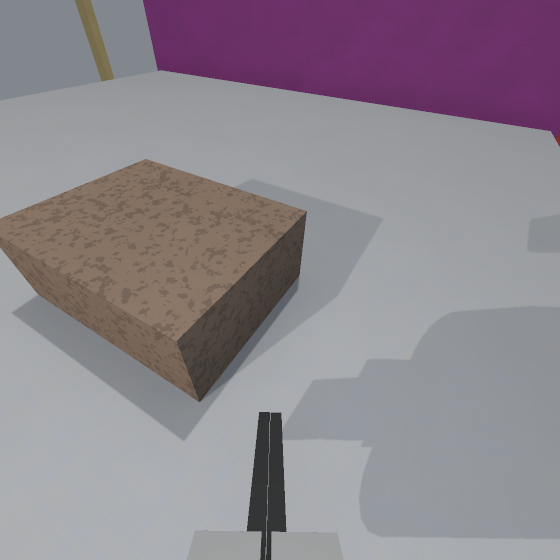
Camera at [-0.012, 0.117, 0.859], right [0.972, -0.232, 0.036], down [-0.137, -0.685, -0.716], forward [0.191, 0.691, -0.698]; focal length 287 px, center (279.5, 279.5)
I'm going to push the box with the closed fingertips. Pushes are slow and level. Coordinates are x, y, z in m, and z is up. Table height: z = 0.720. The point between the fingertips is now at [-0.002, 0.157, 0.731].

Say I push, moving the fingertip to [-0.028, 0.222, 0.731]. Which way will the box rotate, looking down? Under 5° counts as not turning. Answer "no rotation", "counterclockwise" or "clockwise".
no rotation

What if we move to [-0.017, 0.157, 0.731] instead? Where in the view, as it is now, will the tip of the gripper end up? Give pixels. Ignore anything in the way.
[232, 440]

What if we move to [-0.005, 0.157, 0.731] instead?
[263, 433]

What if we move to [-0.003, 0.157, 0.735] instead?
[267, 429]

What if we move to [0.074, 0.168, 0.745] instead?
[428, 356]
